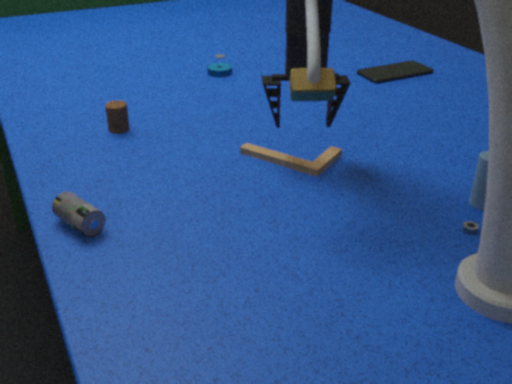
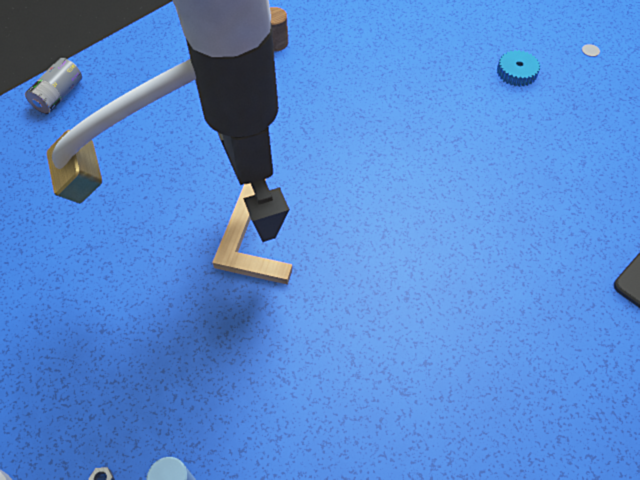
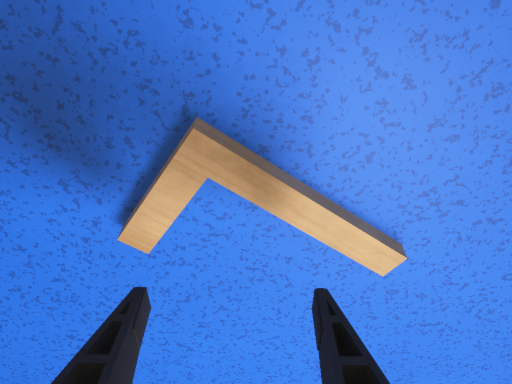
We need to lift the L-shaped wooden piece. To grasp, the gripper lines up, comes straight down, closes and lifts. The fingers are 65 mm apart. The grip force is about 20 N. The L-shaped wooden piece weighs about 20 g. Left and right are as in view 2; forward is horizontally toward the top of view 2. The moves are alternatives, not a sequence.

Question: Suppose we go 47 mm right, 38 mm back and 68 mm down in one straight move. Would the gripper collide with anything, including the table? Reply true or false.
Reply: true

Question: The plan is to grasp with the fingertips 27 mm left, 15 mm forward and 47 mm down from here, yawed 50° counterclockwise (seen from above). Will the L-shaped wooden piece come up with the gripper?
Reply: Yes.

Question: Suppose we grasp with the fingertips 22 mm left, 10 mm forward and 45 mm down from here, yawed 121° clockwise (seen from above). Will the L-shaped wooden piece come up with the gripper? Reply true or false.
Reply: true

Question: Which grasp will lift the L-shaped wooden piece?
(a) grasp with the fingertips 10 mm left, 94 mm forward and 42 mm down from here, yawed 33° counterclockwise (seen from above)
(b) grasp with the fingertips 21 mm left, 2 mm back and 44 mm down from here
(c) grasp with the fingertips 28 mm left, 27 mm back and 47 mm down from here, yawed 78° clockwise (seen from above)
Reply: (c)

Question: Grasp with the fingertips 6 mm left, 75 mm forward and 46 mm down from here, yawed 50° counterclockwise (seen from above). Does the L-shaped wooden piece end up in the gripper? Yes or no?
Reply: Yes

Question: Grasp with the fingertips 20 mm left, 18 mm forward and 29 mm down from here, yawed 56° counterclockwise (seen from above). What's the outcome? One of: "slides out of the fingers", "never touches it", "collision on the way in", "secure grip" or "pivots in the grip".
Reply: never touches it

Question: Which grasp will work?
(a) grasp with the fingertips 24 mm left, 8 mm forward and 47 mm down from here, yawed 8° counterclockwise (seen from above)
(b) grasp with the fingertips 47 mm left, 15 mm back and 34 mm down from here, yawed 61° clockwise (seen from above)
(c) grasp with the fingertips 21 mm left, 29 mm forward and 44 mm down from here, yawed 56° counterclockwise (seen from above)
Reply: (c)

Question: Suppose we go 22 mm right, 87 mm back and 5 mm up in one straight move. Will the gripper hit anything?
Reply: No

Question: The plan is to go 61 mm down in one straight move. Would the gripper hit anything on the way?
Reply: Yes.

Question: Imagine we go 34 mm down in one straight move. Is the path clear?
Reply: Yes

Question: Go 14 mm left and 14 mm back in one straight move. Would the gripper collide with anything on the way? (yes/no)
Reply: no
